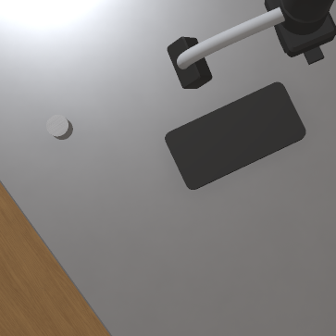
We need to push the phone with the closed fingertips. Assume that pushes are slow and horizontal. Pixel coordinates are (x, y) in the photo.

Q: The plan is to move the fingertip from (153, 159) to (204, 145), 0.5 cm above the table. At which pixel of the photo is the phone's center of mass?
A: (235, 135)

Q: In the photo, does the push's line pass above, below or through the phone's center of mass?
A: Through it

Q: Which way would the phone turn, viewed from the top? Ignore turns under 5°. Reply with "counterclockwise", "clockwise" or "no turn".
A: no turn
